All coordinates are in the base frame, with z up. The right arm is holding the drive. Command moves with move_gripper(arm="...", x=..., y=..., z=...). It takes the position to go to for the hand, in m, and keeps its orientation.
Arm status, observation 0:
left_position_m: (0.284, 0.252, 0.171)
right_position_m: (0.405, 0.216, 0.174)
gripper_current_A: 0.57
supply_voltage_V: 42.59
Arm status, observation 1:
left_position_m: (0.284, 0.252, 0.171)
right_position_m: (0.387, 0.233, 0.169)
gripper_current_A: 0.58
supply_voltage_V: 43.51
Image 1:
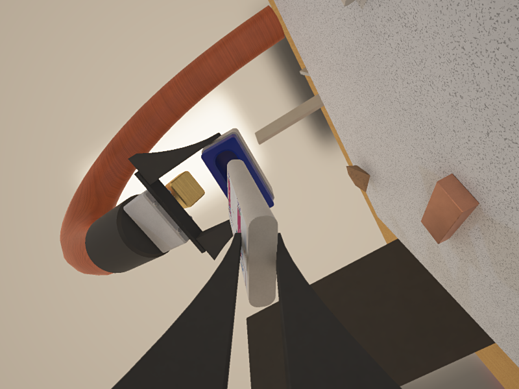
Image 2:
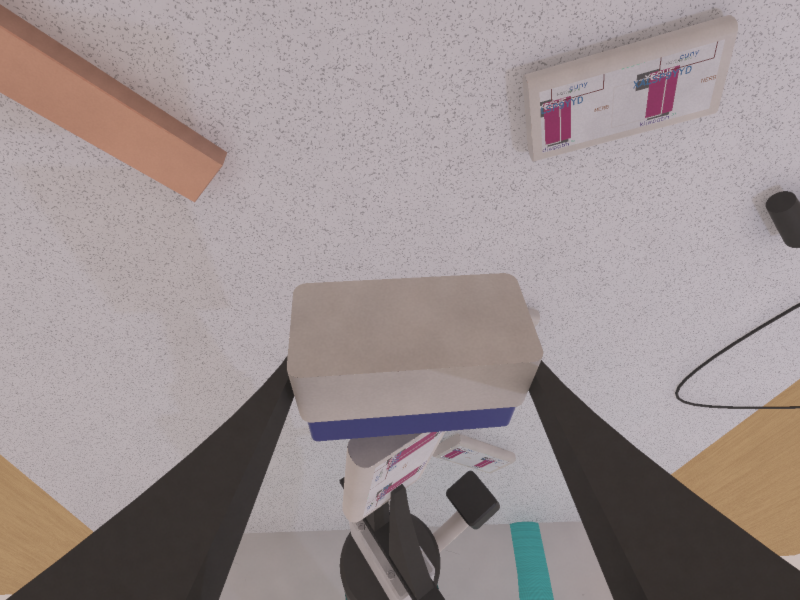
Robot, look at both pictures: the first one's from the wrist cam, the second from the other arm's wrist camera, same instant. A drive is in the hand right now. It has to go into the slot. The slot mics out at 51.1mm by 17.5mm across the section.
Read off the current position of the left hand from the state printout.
(0.284, 0.252, 0.171)

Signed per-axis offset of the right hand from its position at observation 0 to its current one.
(-0.018, 0.017, -0.005)
